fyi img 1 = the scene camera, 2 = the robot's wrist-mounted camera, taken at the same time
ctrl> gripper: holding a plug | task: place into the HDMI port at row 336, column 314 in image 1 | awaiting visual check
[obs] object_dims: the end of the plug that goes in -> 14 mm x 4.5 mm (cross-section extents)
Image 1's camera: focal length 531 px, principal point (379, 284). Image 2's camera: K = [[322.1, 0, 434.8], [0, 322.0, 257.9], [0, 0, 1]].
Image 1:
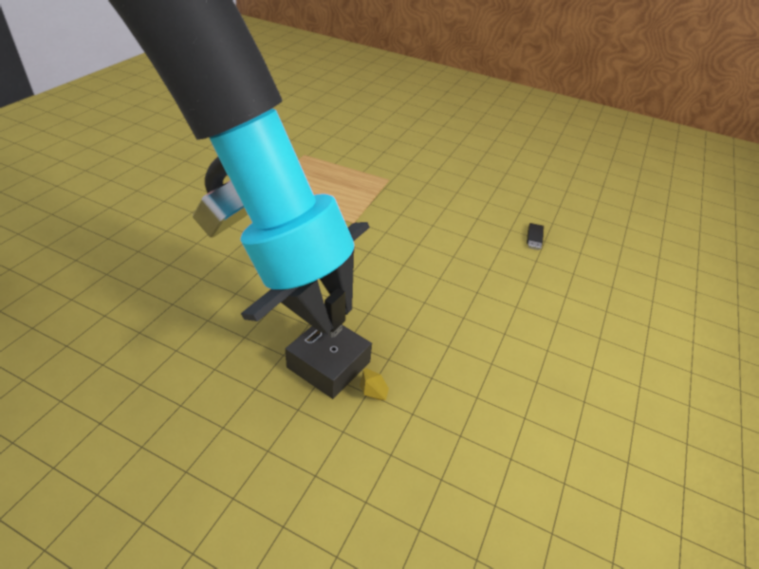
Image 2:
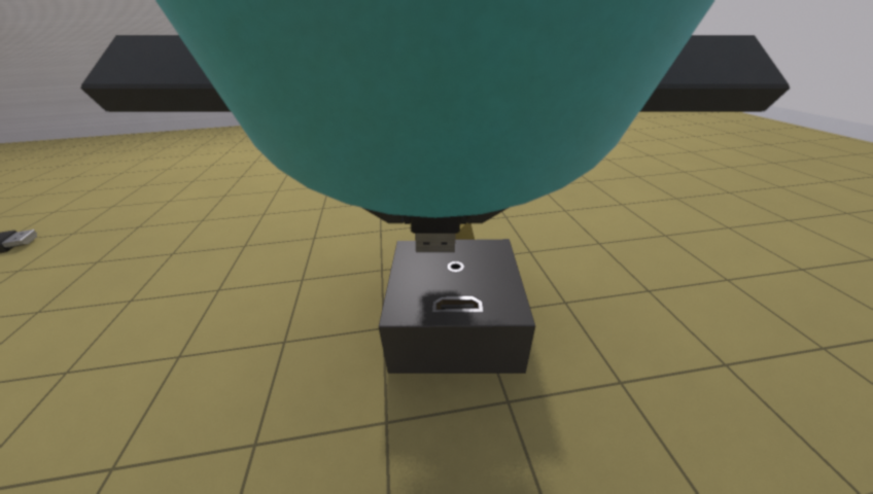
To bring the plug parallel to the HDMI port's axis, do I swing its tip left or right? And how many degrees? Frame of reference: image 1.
Left, 2°
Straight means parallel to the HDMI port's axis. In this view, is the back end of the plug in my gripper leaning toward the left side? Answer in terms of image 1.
Yes
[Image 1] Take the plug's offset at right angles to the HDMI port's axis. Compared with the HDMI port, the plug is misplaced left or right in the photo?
Right
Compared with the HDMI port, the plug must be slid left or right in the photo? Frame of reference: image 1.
Left
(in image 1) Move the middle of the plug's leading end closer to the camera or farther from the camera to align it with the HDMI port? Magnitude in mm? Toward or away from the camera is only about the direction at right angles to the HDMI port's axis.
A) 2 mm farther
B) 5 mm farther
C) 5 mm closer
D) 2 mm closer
B
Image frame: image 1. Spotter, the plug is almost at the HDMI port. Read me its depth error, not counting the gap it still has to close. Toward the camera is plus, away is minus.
+5 mm
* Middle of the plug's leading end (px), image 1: (336, 332)
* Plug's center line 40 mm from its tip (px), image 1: (334, 297)
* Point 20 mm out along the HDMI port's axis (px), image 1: (314, 319)
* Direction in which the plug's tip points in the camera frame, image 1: [-0.03, 0.72, 0.69]
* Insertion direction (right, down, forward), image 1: [-0.07, 0.73, 0.68]
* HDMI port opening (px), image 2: (457, 304)
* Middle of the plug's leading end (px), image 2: (435, 249)
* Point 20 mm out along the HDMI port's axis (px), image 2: (457, 256)
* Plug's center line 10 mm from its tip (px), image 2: (435, 225)
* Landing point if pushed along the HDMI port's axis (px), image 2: (436, 273)
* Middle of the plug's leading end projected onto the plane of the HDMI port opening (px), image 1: (336, 341)
